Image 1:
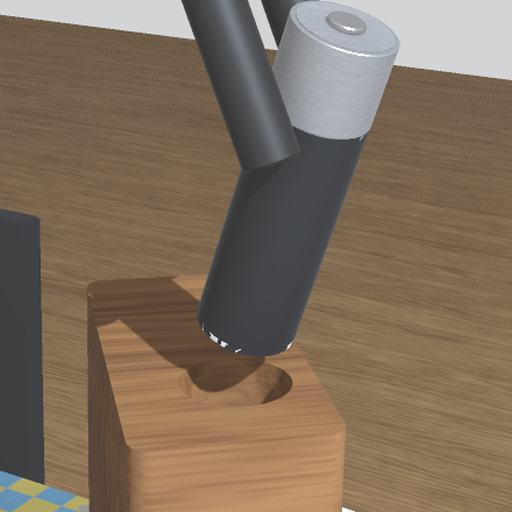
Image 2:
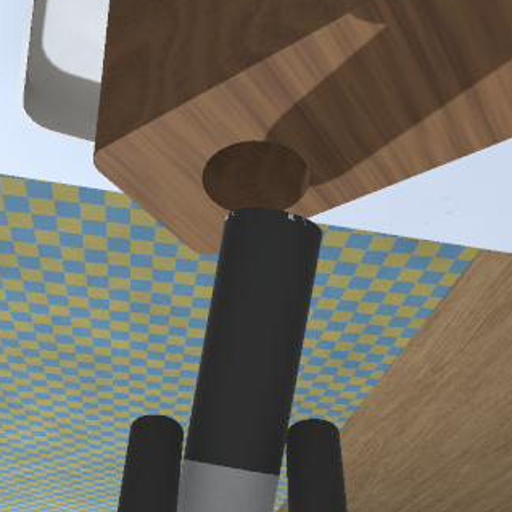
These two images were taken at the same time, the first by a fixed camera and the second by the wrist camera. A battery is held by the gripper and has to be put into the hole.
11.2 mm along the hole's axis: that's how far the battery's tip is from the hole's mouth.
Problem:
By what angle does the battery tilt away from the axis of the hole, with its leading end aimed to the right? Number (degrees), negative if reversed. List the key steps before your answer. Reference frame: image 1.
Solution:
Leading end at (245, 324)
50 mm back along its center line: (314, 119)
If it were straight, that would be at (251, 87)
The difference has a component of 61.9 px to the right
At about 5.18 px/mm, that's 61.9 / 5.18 = 11.9 mm
Its rear end leans asin(11.9 / 50) = 14° that way, so its leading end points to the left
Answer: -14
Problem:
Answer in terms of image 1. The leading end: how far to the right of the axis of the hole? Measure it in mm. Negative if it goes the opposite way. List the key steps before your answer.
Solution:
Leading end at (245, 324), hole at (235, 381)
Gap along the axis ≈ 11.2 mm
Pushed straight in, it lands at (244, 374)
Its miss has a component of 8.4 px to the right
Scale that way ≈ 4.82 px/mm
Offset = 8.4 / 4.82 = 1.7 mm
Answer: 1.7
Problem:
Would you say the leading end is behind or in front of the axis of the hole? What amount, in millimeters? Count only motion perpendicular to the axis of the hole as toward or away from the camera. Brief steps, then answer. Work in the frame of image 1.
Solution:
Image 1: leading end at (245, 324), hole at (235, 381)
Image 2: leading end at (274, 225), hole at (255, 180)
Let g be the gap along the axis, d the offset away from image 1's camera, and s the offset to the right in image 1
s ≈ 1.8 mm
In image 1 it looks 11.8 mm out along the axis: 0.91 g + 0.41 d = 11.8
In image 2 it looks 4.1 mm across the axis (right is positive): 0.93 d + 0.36 s = 4.1
Solving: g = 11.3 mm, d = 3.7 mm
Answer: 3.7 mm behind
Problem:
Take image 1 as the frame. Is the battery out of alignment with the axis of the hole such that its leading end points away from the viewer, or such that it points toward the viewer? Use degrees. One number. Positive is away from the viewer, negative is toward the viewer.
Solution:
16
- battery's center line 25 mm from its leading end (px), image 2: (253, 341)
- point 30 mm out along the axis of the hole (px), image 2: (253, 302)
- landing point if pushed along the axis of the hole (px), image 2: (274, 181)
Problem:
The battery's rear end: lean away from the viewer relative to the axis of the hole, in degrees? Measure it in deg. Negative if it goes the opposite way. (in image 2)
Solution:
19
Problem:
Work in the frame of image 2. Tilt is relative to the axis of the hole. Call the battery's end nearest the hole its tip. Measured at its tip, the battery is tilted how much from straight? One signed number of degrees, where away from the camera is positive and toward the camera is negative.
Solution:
-19°
